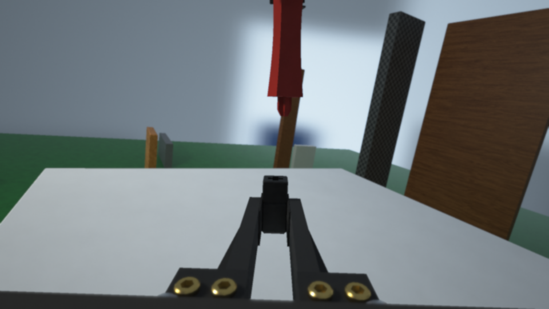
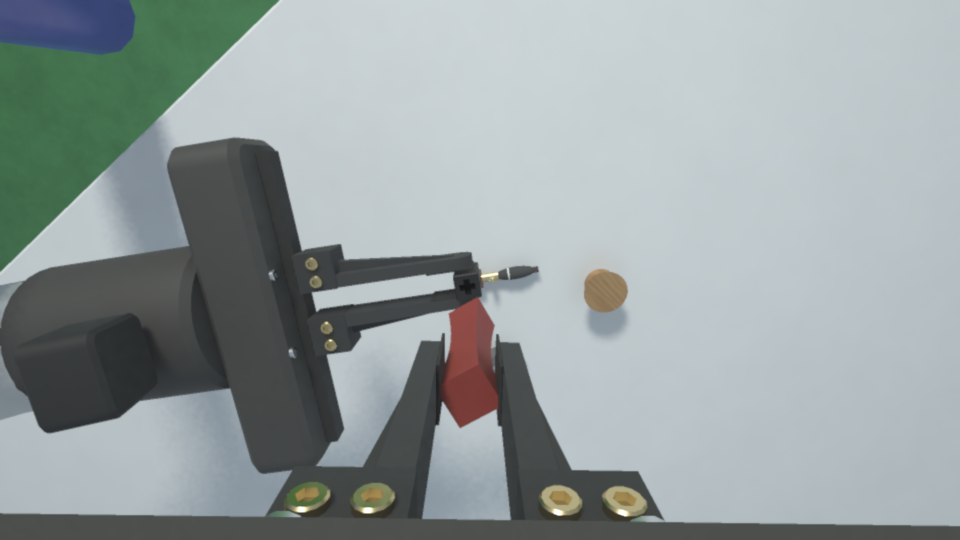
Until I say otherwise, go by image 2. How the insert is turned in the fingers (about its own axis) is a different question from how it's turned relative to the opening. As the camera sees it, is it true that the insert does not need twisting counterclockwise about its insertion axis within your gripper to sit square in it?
Yes

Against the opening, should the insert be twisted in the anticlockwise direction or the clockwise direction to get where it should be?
clockwise

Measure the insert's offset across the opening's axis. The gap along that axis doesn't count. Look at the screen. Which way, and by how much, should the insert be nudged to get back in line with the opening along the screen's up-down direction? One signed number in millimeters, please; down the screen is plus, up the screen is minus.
-2.5 mm

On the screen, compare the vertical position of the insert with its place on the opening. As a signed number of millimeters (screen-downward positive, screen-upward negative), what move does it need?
-2.5 mm

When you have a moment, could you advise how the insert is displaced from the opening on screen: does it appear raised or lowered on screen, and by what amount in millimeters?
Lowered, 2.5 mm

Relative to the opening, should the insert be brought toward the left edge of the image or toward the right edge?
It should be brought toward the left edge.

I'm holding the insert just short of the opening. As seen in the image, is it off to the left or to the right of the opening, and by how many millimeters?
To the right, 2.0 mm
